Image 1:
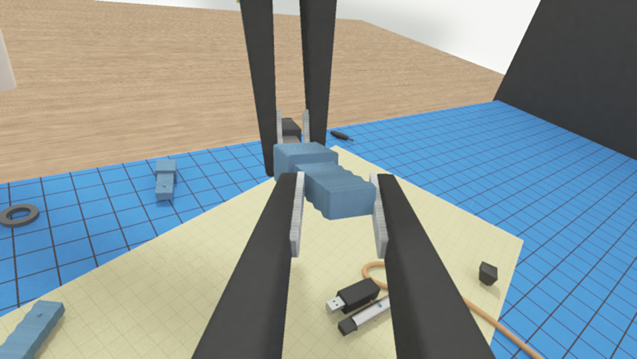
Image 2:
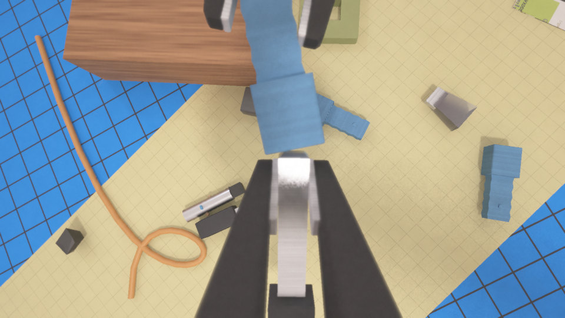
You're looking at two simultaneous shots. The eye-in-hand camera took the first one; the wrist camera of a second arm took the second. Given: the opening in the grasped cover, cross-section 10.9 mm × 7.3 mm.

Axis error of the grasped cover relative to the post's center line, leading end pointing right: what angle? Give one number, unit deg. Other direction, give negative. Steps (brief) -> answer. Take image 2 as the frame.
Leading end at (294, 144)
30 mm back along its center line: (275, 51)
If it were straight, that would be at (296, 49)
The difference has a component of 20.5 px left
At about 3.23 px/mm, that's 20.5 / 3.23 = 6.3 mm
Its back end leans asin(6.3 / 30) = 12° that way, so its leading end points right
Answer: 12

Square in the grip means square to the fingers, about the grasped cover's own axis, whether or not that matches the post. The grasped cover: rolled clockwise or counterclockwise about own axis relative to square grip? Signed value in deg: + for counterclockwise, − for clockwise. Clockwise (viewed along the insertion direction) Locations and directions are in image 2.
-1

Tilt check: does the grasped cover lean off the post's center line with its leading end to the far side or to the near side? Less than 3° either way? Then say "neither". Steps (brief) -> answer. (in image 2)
If it were straight, the grasped cover would be seen about 78° from end-on
It's seen about 80° from end-on
Its back end leans 80 - 78 = 2° to the far side, so its leading end points to the near side
Answer: neither
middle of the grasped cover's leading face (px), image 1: (295, 161)
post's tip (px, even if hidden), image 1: (295, 160)
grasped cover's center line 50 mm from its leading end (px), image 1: (348, 199)
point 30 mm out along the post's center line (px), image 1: (303, 178)
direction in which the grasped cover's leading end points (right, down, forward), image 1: [-0.36, -0.26, 0.89]
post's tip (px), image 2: (293, 151)
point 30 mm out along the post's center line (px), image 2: (295, 57)
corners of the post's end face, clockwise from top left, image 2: (283, 150), (303, 150), (304, 152), (283, 152)
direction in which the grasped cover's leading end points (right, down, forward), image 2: [0.20, 0.96, 0.21]
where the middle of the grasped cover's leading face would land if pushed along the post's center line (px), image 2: (294, 151)
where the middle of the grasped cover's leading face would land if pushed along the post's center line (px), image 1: (295, 160)

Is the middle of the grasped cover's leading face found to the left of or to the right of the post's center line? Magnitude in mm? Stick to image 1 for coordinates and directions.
left, 0.2 mm
